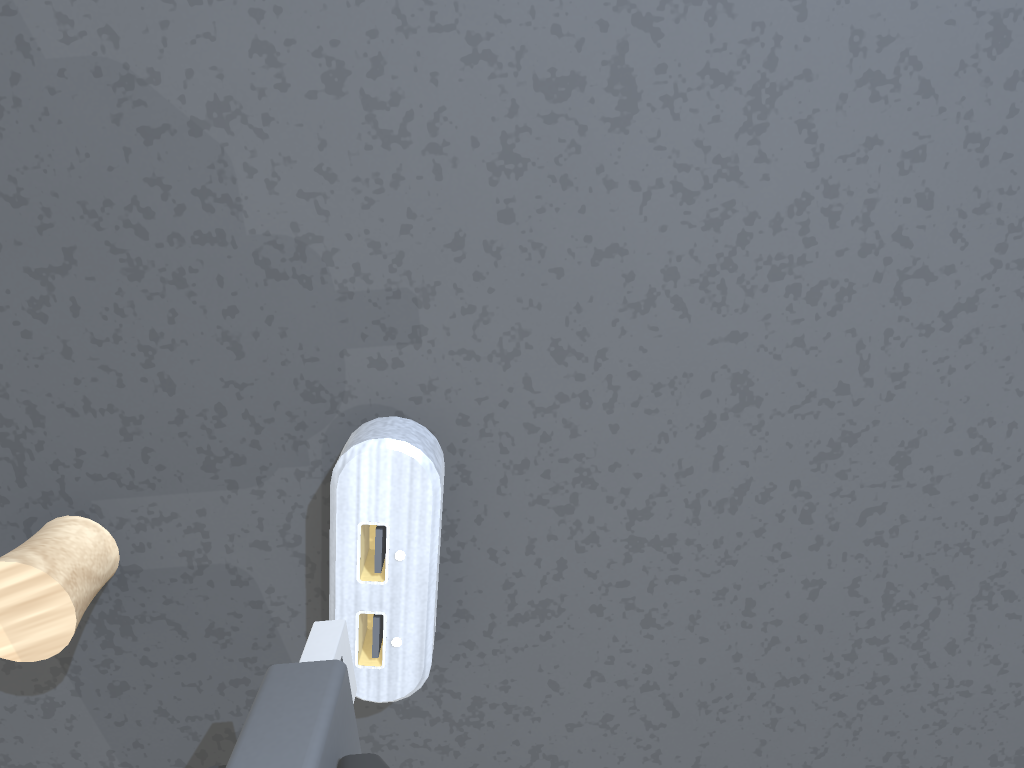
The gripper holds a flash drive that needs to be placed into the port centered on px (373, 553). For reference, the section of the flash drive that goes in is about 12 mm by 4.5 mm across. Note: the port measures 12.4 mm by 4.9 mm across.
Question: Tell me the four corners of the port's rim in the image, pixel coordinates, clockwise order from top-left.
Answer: [361, 524], [386, 525], [384, 581], [359, 580]
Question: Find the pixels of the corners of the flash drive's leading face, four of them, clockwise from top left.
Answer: [313, 620], [346, 618], [357, 689], [326, 692]
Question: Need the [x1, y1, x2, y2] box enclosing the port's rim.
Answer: [359, 524, 386, 581]
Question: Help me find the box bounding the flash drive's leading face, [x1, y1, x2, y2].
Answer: [313, 618, 357, 692]
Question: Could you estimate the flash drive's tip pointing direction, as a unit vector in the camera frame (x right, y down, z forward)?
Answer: [-0.03, -0.30, 0.95]
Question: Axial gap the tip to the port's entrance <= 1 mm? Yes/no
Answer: No
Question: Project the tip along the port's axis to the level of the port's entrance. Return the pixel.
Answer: [376, 520]
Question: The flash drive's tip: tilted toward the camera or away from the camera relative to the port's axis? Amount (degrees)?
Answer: 0°
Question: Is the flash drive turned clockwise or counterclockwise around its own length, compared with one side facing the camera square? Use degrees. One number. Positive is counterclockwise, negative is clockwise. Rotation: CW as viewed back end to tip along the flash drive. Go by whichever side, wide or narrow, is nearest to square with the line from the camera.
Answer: 22
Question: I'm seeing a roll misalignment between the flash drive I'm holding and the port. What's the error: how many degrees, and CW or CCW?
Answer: 9° CCW
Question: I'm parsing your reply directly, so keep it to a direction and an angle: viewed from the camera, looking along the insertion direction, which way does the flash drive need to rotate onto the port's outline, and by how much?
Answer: clockwise 9°
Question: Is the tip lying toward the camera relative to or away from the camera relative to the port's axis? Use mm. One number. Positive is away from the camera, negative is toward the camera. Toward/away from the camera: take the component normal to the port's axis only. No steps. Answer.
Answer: -7
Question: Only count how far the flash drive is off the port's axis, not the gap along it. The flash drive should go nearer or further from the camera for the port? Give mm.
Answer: Further, 7 mm.
